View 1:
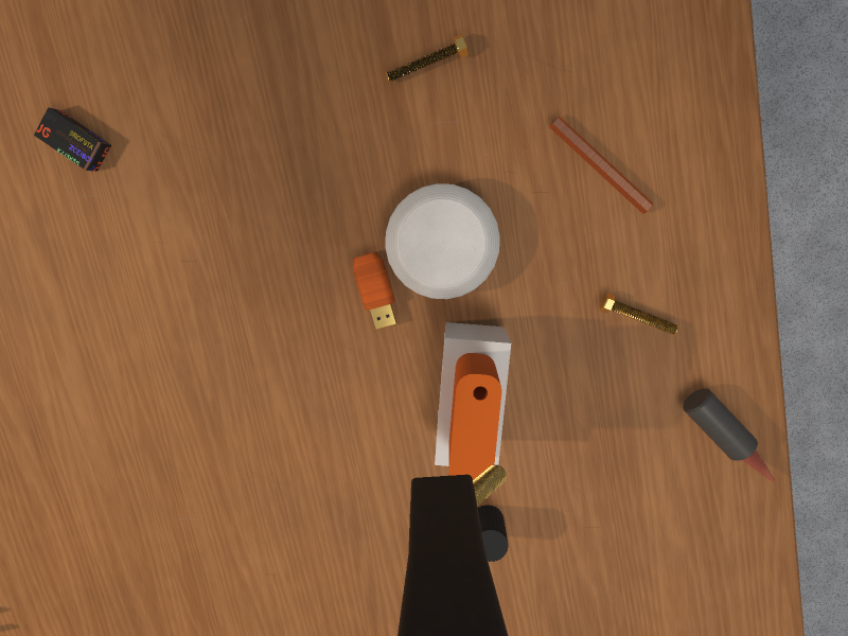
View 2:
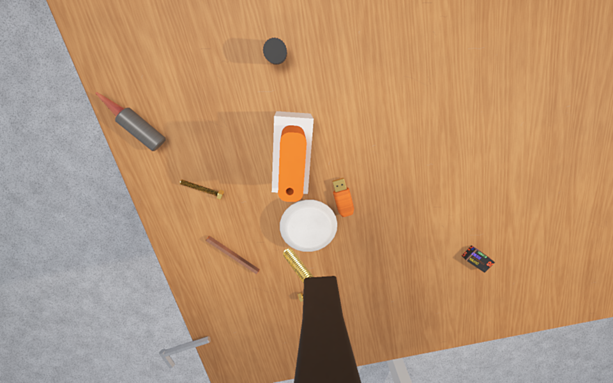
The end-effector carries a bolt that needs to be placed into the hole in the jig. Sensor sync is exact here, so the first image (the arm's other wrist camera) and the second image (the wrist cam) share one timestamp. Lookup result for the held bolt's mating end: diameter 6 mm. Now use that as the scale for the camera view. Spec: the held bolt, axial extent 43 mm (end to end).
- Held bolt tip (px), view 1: (497, 474)
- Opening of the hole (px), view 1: (480, 393)
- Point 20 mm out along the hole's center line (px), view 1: (482, 409)
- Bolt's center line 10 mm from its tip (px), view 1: (484, 485)
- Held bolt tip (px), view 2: (287, 252)
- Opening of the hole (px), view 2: (289, 191)
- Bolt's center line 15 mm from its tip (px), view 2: (300, 269)
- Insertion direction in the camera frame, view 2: [-0.06, -0.35, 0.94]
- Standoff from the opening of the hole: 85.2 mm
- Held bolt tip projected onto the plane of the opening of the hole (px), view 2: (288, 195)
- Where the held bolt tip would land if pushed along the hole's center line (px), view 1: (482, 385)
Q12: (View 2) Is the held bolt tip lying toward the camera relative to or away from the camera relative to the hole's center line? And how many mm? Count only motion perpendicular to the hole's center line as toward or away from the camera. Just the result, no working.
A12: 3.5 mm away
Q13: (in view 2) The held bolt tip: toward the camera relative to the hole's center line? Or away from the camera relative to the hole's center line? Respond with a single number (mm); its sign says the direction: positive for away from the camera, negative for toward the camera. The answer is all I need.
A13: 3.5
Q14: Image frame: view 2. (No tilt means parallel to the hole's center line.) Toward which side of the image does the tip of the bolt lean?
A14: Left
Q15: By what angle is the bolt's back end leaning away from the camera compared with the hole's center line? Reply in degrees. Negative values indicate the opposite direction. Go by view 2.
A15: 5.2
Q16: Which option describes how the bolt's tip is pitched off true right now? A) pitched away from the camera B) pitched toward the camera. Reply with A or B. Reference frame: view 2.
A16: B
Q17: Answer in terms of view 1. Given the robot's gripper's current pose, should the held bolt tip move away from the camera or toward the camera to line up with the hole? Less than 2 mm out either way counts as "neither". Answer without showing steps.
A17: Away
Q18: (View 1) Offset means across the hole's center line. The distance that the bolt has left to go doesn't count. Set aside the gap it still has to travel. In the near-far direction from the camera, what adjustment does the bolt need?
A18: Move it farther from the camera.
